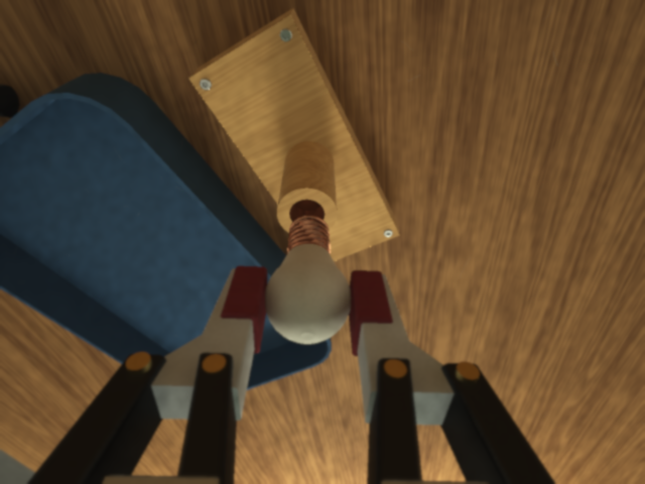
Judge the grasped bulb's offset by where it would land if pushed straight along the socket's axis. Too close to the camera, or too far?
Too close.
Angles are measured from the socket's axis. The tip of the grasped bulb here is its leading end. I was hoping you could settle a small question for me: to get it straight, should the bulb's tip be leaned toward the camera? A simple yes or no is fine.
No
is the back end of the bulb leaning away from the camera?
yes
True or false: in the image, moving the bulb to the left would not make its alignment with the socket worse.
True
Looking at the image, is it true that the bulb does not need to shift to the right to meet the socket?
Yes
